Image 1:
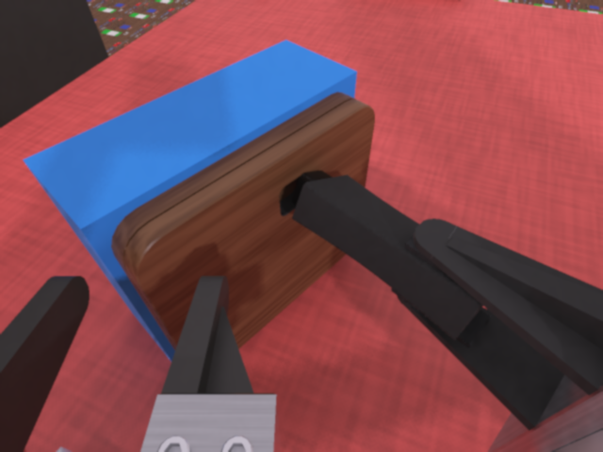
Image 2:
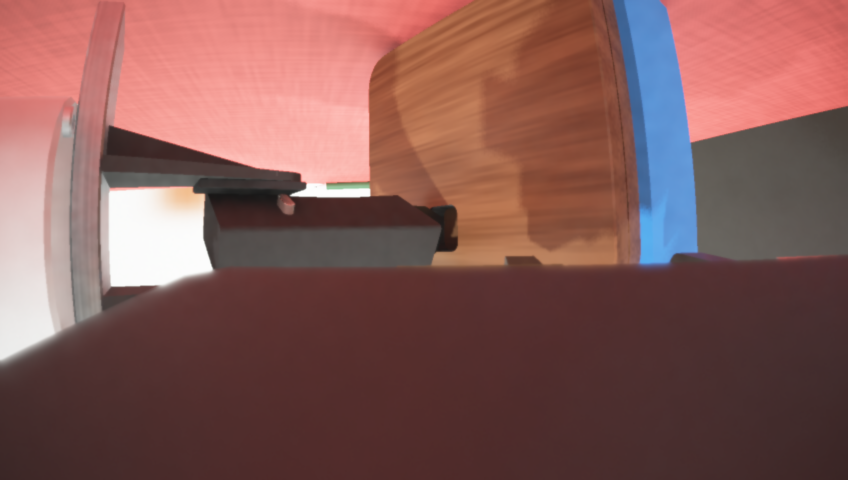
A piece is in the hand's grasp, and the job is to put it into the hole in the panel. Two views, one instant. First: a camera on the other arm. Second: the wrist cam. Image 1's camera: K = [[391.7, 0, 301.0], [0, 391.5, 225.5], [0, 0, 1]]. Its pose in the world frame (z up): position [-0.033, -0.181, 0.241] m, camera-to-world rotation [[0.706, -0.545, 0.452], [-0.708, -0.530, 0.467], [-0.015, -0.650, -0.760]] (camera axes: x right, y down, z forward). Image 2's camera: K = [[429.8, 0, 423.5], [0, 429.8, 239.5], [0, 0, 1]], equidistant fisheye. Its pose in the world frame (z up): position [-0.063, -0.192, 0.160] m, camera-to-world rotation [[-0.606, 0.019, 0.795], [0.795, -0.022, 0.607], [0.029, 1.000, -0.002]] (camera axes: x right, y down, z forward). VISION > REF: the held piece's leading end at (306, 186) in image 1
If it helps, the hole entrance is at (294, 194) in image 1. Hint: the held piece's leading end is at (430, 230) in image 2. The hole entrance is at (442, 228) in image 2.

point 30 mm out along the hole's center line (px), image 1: (373, 250)
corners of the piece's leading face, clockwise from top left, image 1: (300, 172), (322, 169), (311, 198), (290, 203)
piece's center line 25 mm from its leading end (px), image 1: (370, 229)
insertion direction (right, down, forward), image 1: [-0.71, -0.53, 0.47]
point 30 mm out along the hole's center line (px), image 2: (339, 229)
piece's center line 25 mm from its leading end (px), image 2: (348, 231)
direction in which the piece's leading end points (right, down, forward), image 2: [0.79, -0.02, 0.61]
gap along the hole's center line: 0.2 mm
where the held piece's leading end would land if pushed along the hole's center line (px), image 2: (430, 230)
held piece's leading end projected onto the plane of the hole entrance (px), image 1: (306, 186)
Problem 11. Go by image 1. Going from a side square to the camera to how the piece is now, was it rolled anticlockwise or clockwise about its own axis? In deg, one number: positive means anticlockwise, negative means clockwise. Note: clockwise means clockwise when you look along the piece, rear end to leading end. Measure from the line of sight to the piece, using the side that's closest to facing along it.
27
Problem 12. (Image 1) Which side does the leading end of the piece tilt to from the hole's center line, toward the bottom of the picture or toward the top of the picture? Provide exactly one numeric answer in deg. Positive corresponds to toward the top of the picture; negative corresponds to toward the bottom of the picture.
0
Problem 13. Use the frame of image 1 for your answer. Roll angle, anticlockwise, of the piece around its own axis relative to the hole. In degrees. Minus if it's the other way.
-27
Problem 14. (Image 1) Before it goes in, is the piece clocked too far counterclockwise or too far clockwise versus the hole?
clockwise
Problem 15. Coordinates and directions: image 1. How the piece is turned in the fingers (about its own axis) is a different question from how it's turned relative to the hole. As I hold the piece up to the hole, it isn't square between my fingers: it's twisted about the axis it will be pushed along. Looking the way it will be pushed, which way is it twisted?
Clockwise
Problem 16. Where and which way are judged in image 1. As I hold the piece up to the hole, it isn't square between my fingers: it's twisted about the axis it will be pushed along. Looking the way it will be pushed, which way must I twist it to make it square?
Counterclockwise
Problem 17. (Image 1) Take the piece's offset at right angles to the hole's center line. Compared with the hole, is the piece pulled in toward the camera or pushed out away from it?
Pushed out
